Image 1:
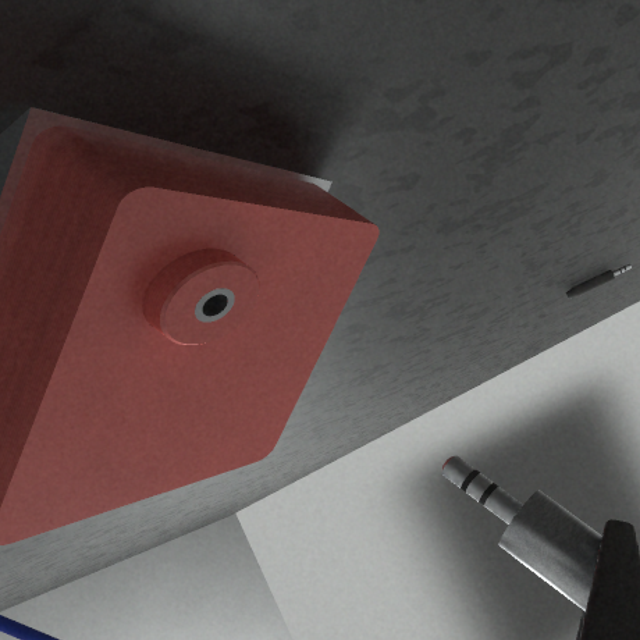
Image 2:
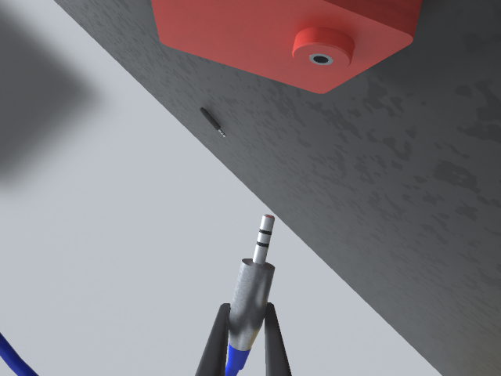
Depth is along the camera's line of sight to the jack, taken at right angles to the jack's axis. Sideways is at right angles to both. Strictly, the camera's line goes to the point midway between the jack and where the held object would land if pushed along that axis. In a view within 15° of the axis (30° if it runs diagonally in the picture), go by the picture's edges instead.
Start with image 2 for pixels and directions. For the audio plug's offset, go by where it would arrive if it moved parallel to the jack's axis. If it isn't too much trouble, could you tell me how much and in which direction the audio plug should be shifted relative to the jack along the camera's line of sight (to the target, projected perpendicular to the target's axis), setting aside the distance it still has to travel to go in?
6.0 mm toward the camera

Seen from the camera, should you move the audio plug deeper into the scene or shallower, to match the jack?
Shallower

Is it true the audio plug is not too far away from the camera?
No

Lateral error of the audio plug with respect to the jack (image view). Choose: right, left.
Left

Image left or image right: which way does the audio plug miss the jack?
Image left
